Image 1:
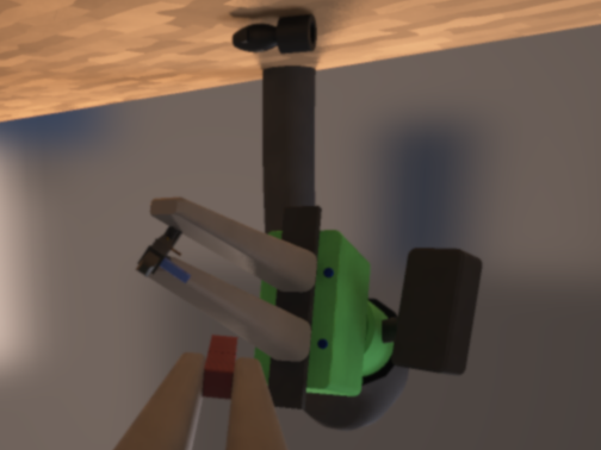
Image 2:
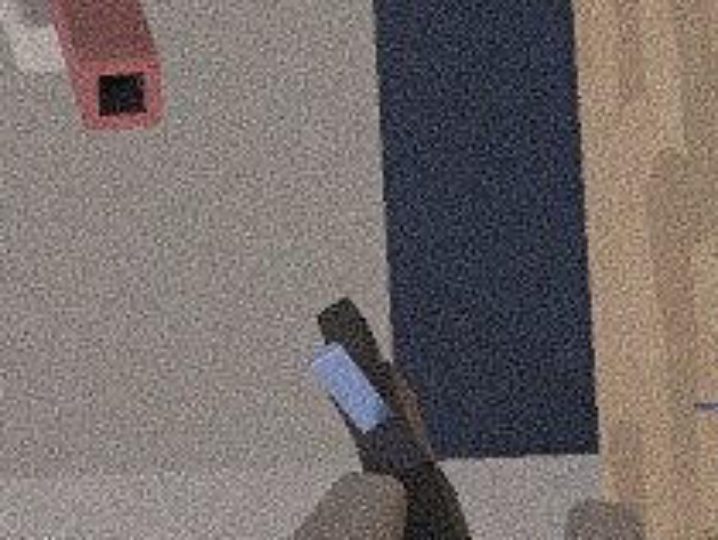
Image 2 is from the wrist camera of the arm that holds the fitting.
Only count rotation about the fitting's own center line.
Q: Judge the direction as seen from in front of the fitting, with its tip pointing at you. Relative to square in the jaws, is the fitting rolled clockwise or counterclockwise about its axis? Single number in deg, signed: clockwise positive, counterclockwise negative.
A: 29.8

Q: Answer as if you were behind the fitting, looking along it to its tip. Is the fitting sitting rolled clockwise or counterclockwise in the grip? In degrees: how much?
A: Counterclockwise, 29.8 degrees

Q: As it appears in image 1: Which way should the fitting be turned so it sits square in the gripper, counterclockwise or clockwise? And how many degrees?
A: Counterclockwise, 29.8 degrees

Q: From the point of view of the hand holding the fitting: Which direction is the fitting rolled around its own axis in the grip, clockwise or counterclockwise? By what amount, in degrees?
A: Counterclockwise, 29.8 degrees
